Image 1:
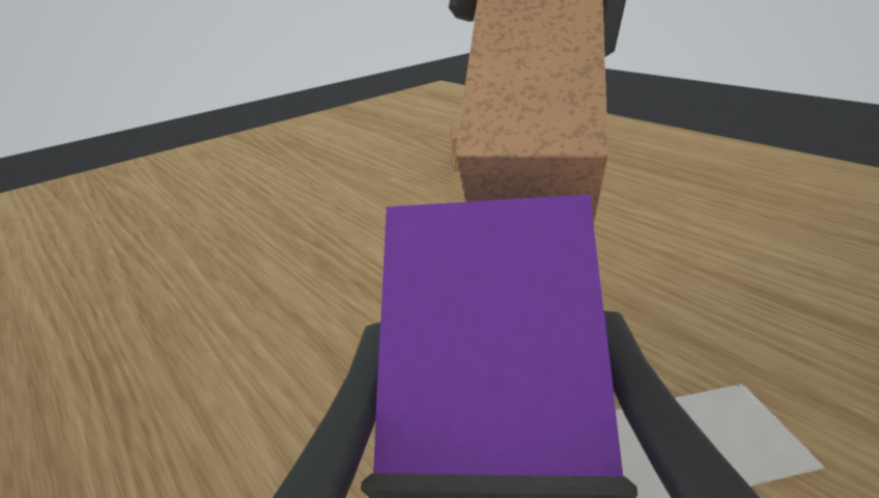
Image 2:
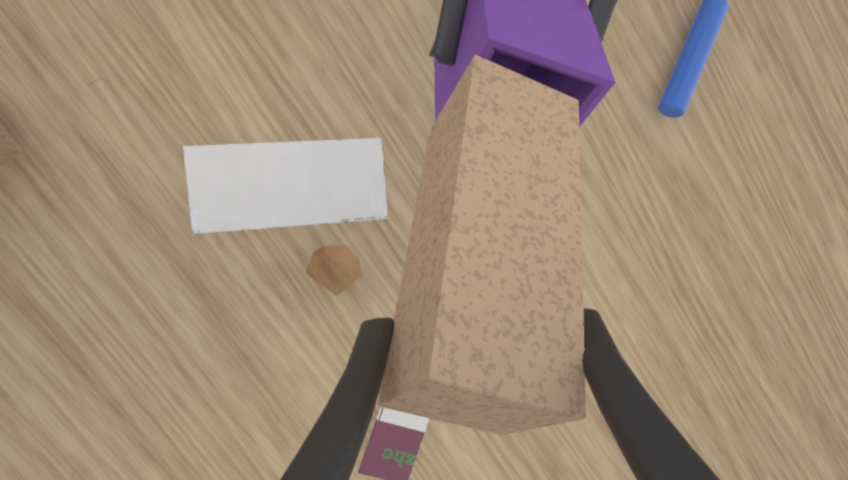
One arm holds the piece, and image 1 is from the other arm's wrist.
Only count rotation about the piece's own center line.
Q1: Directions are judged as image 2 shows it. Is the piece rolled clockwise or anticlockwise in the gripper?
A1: Clockwise

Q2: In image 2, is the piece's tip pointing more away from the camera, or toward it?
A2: Away

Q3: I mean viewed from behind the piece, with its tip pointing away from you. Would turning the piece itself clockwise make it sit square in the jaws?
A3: No

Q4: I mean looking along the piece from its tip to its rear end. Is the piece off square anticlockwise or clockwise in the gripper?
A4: Anticlockwise

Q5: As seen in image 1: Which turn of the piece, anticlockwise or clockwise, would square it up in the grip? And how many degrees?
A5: 28° clockwise

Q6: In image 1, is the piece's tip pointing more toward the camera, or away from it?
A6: Toward
